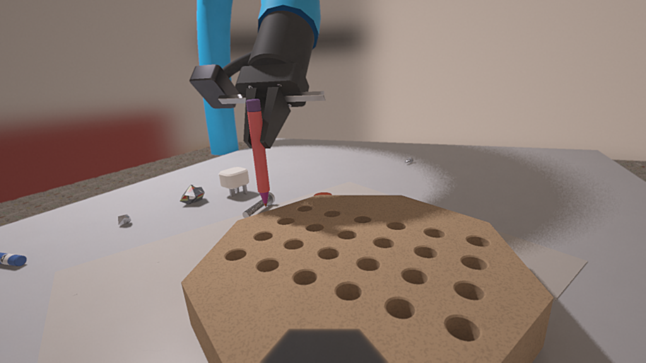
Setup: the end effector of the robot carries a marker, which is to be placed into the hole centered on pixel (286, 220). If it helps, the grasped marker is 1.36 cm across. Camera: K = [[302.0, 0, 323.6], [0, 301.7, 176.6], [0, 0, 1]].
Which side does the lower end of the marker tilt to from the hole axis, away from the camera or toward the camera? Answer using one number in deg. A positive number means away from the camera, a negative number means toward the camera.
0.7
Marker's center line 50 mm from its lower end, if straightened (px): (260, 163)
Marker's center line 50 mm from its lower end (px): (260, 163)
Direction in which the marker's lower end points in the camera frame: [0.05, 0.95, 0.31]
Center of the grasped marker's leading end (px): (265, 206)
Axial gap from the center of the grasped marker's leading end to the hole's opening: 3 mm
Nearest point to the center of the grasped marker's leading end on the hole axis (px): (285, 218)
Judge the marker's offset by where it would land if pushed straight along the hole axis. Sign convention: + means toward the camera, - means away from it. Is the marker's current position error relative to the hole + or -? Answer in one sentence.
The error is -.
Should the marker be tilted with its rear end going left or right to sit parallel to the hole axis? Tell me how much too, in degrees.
0.0°
